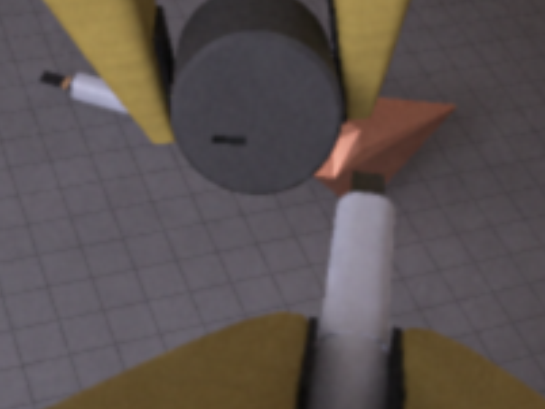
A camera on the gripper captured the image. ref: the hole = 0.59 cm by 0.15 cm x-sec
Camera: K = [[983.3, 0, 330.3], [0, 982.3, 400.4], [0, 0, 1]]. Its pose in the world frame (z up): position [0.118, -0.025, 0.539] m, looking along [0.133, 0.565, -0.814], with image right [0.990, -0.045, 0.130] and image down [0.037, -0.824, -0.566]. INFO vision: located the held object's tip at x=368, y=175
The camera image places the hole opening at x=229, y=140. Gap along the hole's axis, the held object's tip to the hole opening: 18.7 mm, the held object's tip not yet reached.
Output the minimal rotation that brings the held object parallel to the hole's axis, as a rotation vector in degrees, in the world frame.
[-3, 2, 8]
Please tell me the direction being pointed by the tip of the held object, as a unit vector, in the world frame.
[0.15, 0.96, -0.22]
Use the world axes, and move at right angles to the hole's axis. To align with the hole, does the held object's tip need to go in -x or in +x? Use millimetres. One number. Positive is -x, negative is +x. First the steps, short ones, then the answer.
Move right ≈ -23.6 mm, along [0.98, 0.05, 0.19]
Move away from the camera ≈ -0.3 mm, along [0.19, -0.26, -0.94]
x: -23.6 × 0.98 + -0.3 × 0.19 = -23.2 mm
Answer: 23.2
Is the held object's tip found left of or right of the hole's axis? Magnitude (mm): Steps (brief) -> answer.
Tip at x=368, y=175, hole at x=229, y=140
Gap along the axis ≈ 18.7 mm
Pushed straight in, it lands at x=357, y=127
Its miss has a component of 128.9 px right
Scale that way ≈ 5.46 px/mm
Offset = 128.9 / 5.46 = 23.6 mm
Answer: 23.6 mm right
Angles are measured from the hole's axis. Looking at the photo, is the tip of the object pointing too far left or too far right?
It's pointing too far right.
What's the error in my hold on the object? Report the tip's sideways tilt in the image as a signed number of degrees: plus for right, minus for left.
9°
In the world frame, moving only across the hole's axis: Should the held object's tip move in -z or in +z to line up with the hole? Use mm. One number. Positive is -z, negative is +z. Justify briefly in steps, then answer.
Move right ≈ -23.6 mm, along [0.98, 0.05, 0.19]
Move away from the camera ≈ -0.3 mm, along [0.19, -0.26, -0.94]
z: -23.6 × 0.19 + -0.3 × -0.94 = -4.2 mm
Answer: 4.2
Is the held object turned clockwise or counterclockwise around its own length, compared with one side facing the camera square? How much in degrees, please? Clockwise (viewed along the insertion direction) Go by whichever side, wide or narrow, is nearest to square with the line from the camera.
2 degrees clockwise
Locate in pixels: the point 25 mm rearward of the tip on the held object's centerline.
x=360, y=258
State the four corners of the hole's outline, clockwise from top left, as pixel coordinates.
x=213, y=135, x=245, y=138, x=245, y=145, x=213, y=143
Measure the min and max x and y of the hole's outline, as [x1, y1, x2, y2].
[213, 135, 245, 145]
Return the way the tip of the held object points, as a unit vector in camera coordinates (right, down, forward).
[0.08, -0.67, 0.74]
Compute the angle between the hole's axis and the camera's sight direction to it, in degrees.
25
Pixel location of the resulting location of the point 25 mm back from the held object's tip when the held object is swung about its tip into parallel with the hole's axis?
x=386, y=253
